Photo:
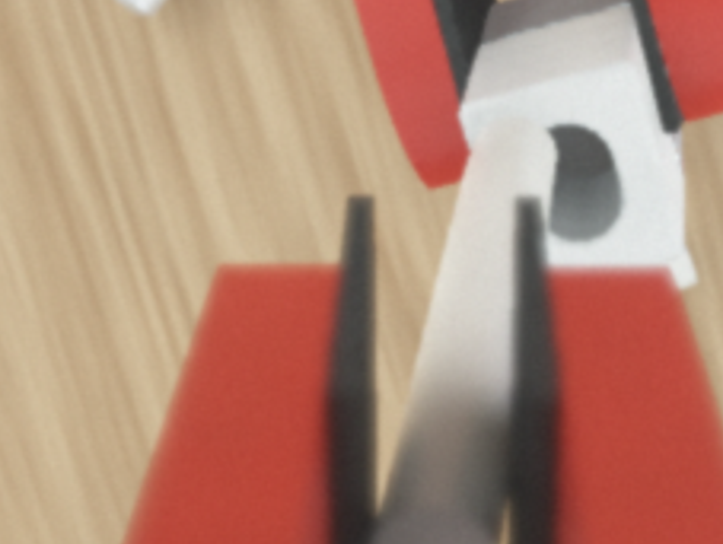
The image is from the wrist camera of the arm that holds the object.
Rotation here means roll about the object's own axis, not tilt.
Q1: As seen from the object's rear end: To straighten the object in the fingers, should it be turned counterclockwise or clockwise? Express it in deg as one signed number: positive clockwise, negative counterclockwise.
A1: -16
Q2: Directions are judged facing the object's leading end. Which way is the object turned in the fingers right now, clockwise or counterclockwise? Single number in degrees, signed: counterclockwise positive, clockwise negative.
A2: 16
